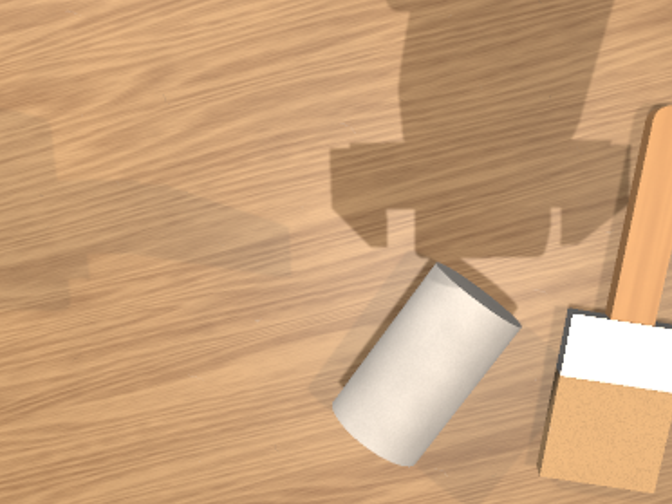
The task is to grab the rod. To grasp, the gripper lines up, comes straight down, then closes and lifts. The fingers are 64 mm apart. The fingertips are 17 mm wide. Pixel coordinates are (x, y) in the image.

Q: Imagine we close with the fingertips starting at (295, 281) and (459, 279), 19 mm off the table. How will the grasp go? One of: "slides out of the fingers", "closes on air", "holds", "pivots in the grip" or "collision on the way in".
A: collision on the way in
